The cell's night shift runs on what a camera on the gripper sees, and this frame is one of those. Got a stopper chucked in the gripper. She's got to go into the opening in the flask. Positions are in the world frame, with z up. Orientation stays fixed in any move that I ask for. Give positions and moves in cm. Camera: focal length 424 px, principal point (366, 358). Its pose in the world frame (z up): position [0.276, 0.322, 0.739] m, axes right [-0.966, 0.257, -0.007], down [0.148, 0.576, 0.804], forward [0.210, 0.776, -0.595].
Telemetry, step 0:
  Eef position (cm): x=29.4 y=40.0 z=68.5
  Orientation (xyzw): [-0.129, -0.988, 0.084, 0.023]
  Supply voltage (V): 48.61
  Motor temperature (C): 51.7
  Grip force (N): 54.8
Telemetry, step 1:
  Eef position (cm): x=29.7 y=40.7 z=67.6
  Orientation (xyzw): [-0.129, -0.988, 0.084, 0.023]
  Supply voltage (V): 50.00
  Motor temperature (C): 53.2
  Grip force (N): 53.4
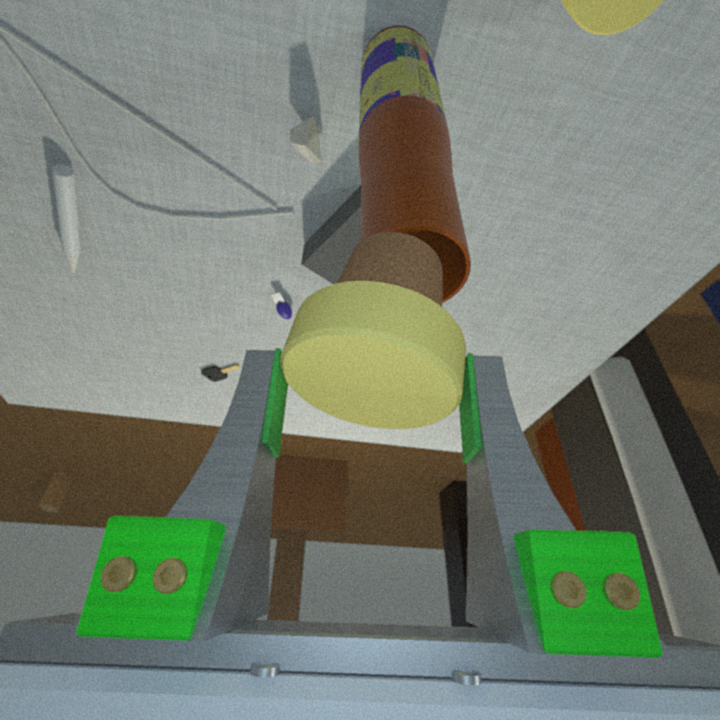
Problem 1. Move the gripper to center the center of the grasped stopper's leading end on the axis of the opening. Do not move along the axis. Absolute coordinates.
x=29.2 y=41.4 z=67.6
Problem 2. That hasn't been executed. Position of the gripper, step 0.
x=29.4 y=40.0 z=68.5
